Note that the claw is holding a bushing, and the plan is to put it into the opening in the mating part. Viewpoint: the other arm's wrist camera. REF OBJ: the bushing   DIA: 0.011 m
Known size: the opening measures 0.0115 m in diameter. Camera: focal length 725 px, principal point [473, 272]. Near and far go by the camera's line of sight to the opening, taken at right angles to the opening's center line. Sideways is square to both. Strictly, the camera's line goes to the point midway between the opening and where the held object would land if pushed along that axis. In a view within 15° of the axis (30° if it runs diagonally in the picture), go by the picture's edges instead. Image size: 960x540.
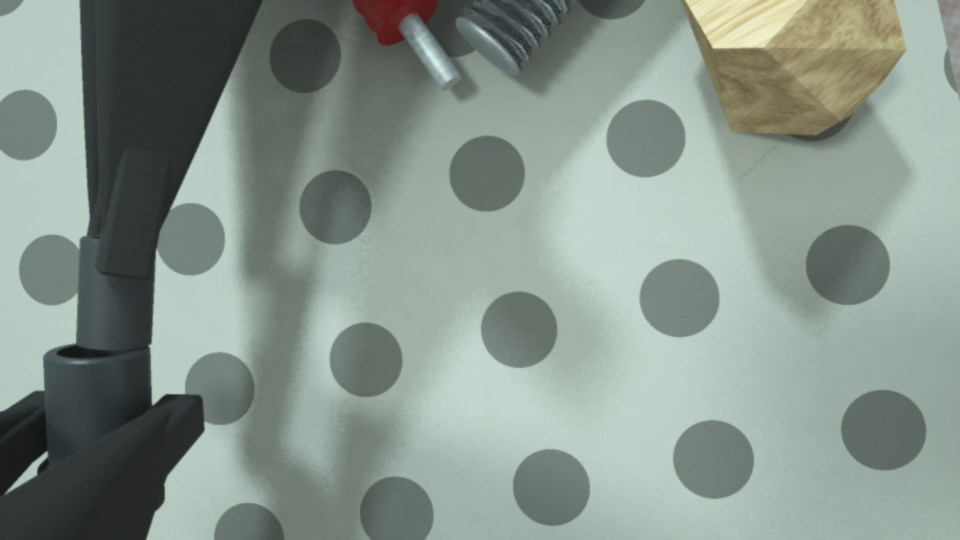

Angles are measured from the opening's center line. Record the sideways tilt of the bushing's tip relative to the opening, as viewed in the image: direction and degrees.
Left, 4°
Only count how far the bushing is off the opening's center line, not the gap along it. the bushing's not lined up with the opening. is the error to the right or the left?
to the right
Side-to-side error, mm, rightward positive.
2.4 mm
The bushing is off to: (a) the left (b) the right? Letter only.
b
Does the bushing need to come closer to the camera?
Yes.
